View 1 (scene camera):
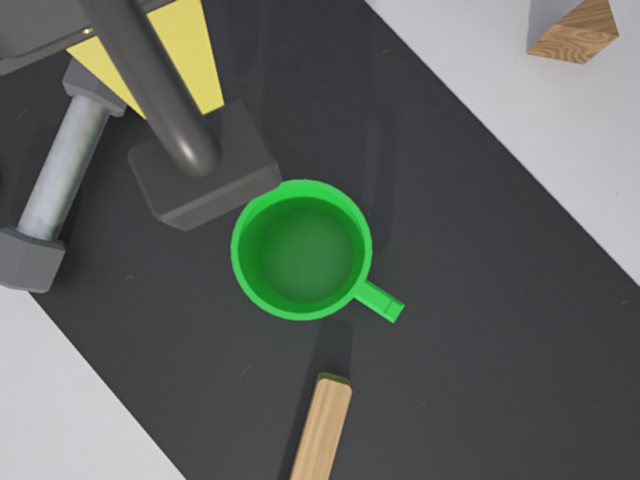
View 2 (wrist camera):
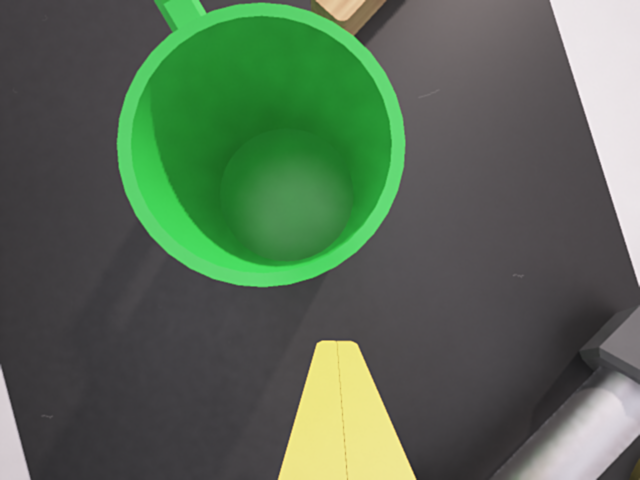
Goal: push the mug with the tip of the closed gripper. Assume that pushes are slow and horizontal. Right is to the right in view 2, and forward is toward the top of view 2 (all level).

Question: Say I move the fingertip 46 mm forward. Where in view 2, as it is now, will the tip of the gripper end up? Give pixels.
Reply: (335, 228)

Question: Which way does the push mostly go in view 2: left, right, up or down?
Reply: up

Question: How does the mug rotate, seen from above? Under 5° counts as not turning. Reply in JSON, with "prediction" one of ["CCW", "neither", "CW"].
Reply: {"prediction": "CCW"}
